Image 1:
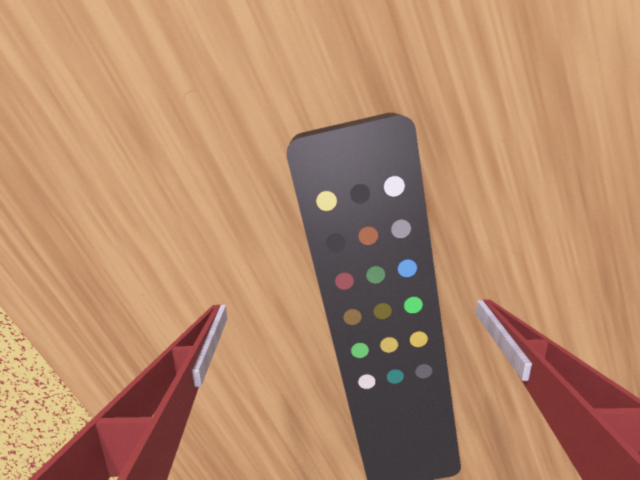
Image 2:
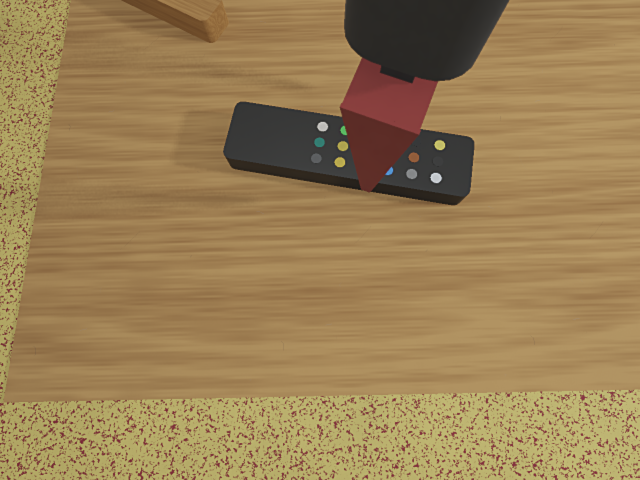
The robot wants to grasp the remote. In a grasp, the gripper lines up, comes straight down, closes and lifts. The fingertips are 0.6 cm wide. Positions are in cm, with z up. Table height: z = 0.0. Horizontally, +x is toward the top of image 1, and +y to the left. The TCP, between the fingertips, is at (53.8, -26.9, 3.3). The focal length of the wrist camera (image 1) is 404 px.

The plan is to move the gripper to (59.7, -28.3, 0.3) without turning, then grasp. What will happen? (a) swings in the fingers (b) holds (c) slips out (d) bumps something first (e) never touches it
c

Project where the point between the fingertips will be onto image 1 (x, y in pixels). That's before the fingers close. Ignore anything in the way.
(387, 124)

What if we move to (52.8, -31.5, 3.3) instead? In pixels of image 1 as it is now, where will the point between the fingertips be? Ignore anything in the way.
(482, 334)

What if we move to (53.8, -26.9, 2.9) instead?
(350, 303)

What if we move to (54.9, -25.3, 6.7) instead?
(303, 338)

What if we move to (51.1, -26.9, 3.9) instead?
(350, 384)
